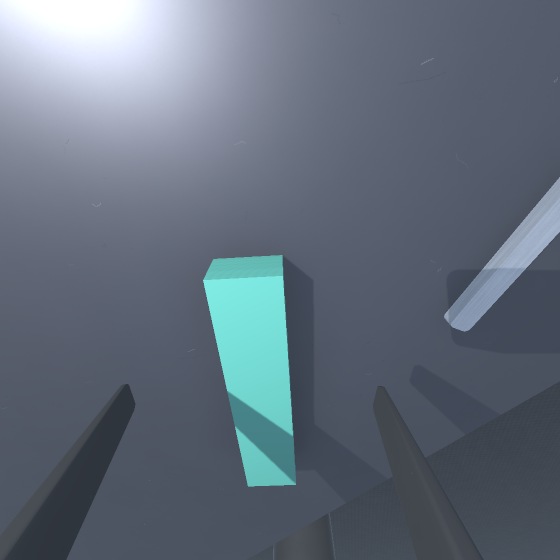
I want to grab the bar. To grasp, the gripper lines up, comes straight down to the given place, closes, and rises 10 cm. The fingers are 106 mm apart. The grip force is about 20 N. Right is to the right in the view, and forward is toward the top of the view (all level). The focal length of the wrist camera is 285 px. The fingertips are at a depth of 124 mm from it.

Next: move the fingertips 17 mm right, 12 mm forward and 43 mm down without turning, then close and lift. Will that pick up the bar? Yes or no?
Yes

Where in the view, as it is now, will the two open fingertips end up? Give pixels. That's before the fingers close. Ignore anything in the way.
(194, 314) and (386, 315)

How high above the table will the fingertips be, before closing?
9 mm
